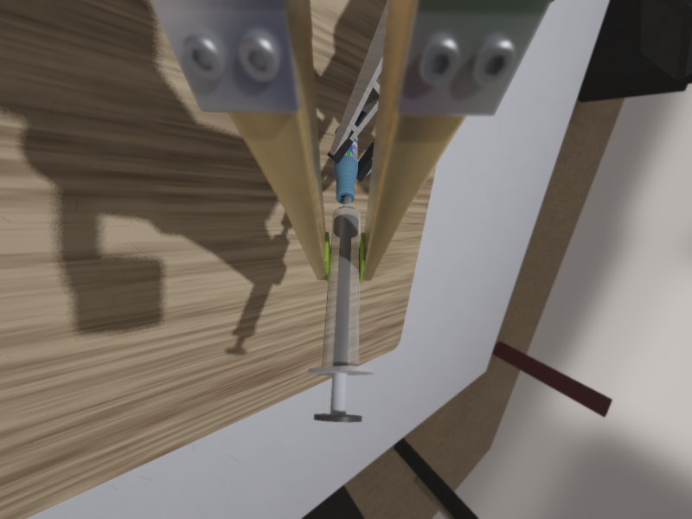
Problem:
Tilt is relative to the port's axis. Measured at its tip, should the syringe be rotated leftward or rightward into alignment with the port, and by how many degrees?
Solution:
Leftward, 1.7°
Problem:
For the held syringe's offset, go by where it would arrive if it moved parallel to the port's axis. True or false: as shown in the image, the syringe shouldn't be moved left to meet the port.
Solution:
False
